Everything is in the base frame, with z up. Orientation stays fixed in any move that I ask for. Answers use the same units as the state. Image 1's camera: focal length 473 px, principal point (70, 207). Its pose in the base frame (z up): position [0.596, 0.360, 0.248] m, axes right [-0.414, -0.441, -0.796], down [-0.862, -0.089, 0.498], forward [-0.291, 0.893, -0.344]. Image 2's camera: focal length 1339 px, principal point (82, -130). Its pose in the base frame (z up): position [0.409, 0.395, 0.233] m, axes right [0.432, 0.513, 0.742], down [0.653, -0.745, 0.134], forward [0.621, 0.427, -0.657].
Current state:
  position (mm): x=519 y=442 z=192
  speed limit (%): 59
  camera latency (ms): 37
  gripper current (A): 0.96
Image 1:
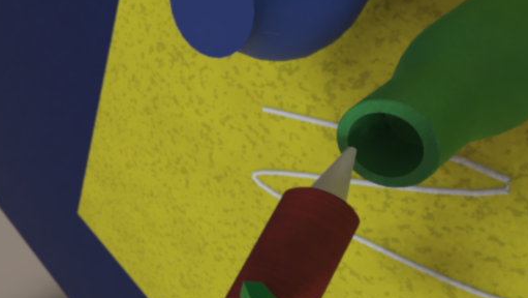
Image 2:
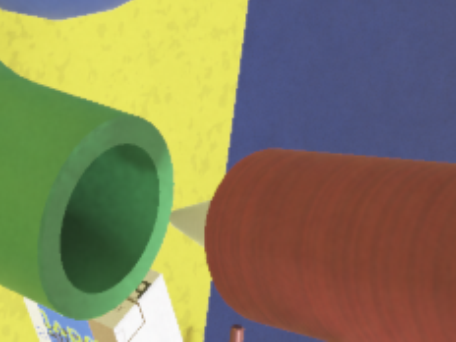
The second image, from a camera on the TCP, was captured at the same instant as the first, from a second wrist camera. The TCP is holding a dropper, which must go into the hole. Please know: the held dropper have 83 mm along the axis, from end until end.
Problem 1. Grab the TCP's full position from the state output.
x=519 y=442 z=192

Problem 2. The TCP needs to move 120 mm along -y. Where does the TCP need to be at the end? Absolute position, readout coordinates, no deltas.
x=519 y=322 z=192
